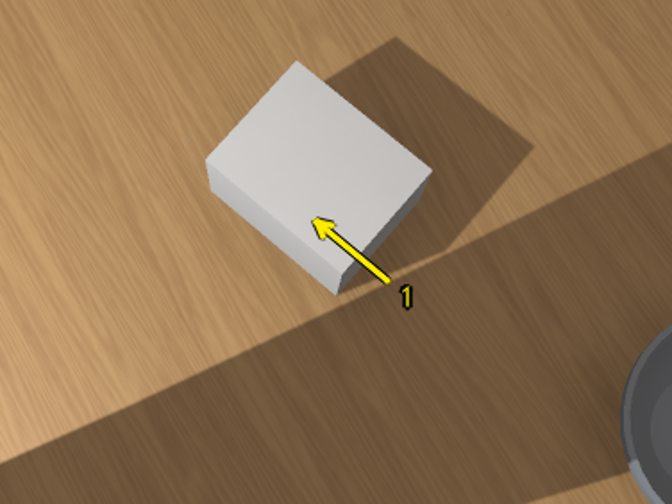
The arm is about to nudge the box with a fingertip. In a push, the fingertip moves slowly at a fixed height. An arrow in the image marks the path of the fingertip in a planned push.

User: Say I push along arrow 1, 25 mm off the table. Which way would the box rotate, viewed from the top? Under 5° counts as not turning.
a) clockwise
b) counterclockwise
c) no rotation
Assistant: a
